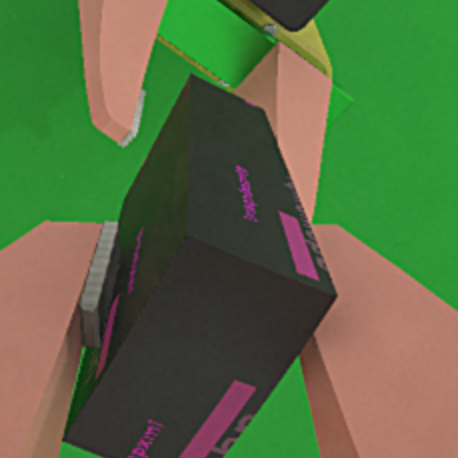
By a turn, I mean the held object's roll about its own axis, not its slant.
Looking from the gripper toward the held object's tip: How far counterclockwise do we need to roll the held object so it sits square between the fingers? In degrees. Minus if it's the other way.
26
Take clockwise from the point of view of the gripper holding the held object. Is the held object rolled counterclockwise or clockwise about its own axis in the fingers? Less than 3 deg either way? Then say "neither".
Clockwise
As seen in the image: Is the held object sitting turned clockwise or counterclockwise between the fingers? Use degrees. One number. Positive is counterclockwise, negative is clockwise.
-26
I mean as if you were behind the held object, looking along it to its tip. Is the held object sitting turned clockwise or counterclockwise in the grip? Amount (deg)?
Clockwise, 26 deg
